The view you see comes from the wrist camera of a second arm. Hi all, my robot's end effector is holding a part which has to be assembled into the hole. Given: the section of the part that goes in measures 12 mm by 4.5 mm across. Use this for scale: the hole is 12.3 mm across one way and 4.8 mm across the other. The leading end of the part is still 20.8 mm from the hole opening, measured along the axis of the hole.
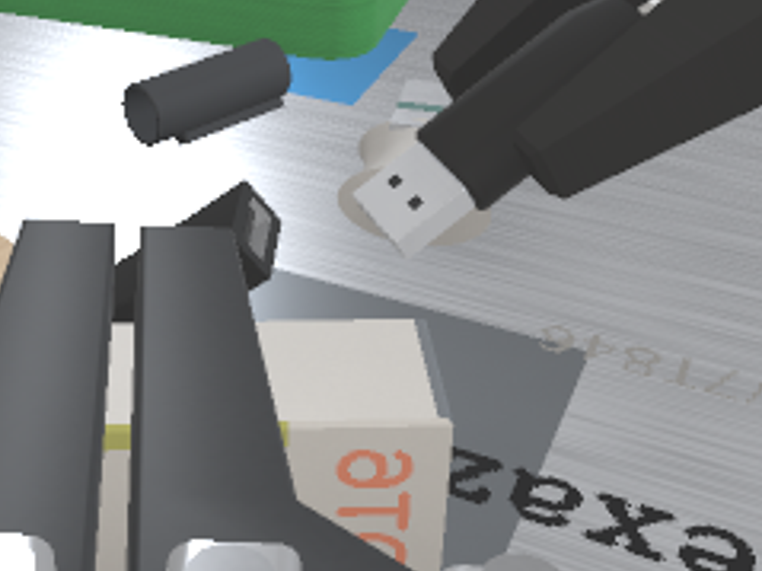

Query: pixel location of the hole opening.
(257, 227)
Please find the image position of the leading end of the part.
(378, 227)
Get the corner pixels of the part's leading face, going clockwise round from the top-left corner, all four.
(350, 193), (394, 243), (407, 261), (363, 211)
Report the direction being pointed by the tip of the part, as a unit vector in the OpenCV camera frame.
[-0.78, 0.62, 0.01]
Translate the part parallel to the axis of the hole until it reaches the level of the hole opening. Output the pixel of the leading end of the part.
(260, 297)
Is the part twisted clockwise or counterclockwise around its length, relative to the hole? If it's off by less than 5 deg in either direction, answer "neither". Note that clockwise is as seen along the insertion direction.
counterclockwise
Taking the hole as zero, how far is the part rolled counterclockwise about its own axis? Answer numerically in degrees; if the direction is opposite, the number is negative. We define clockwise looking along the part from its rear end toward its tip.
+25
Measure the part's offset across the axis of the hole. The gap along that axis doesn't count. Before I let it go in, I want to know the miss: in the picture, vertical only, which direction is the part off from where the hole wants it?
Down
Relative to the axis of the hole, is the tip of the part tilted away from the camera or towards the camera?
towards
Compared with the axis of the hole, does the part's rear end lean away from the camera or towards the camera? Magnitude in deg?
away, 22 deg
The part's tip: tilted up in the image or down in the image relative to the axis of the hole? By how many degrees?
down, 7 deg
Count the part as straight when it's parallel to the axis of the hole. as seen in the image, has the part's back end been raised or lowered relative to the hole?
it's been raised.
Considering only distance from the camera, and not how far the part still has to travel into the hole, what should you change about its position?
Move it farther from the camera
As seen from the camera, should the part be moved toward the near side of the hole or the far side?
far
